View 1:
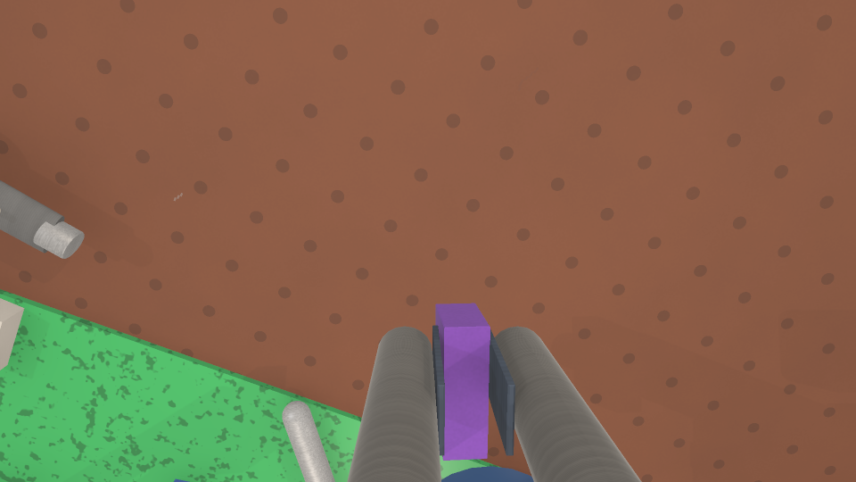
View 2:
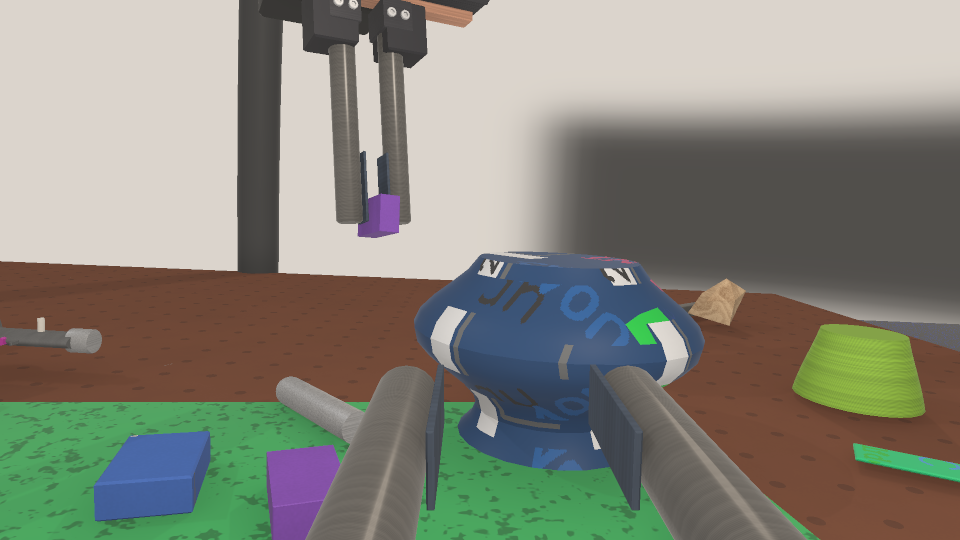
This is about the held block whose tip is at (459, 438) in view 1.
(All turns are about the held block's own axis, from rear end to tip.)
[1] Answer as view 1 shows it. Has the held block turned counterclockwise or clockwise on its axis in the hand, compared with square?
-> Counterclockwise

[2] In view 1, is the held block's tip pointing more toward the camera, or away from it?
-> Away

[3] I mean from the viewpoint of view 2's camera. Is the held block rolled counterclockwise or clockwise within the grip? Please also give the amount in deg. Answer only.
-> Clockwise, 4 degrees
